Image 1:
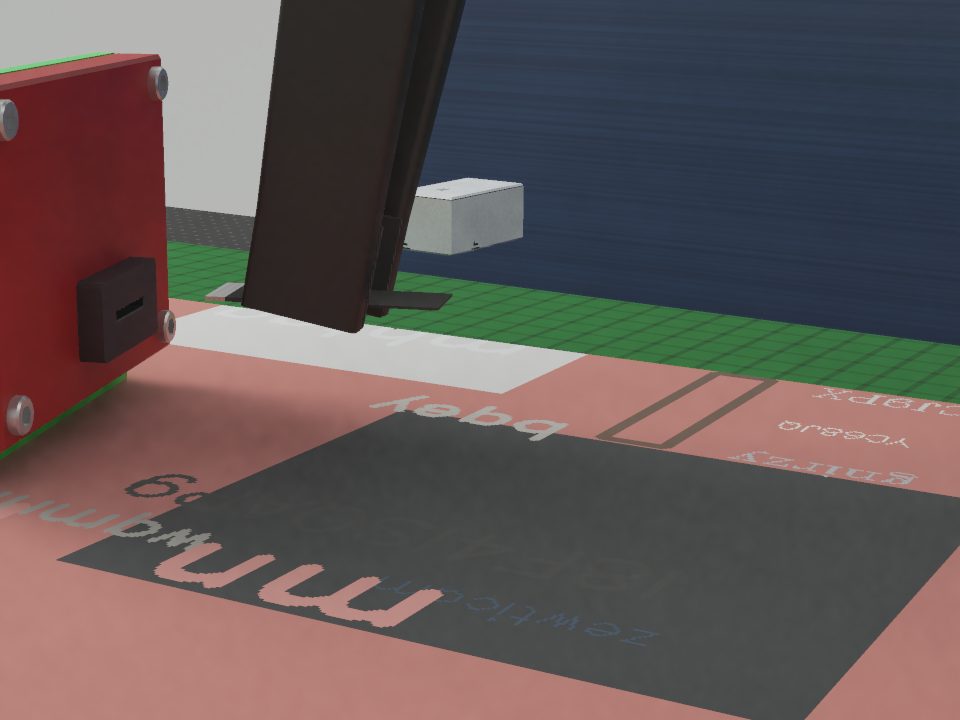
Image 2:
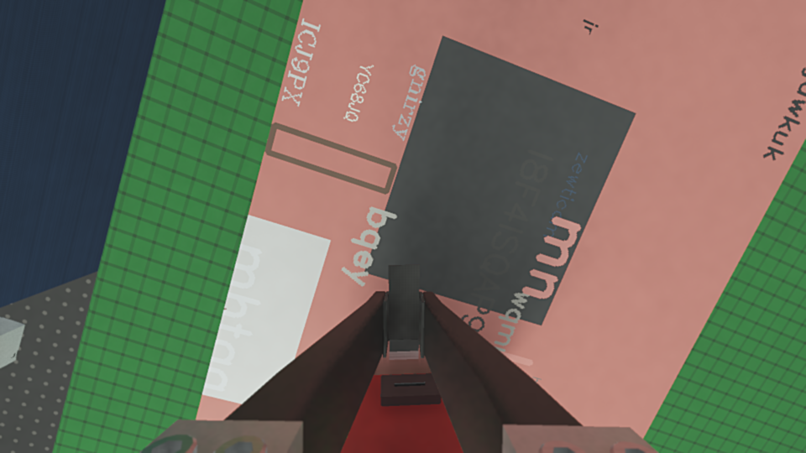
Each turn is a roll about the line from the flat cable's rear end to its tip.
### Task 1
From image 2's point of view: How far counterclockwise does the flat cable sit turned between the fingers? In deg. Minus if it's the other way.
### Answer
4
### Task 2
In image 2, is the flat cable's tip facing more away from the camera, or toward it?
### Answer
Away
